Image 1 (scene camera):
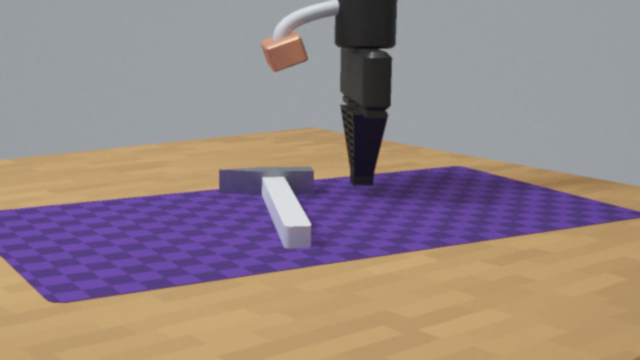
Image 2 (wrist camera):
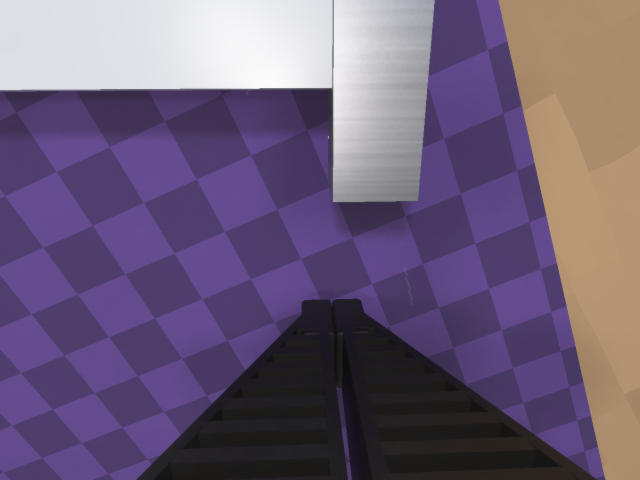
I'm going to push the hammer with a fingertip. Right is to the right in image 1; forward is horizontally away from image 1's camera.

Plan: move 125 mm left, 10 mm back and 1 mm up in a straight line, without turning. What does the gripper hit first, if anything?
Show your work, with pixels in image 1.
Path of the gripper's tip: [361, 183] to [230, 182]
Height above the table: 10 mm to 11 mm
After 36 mm, a finger hits the hammer at [314, 170].
Answer: The hammer
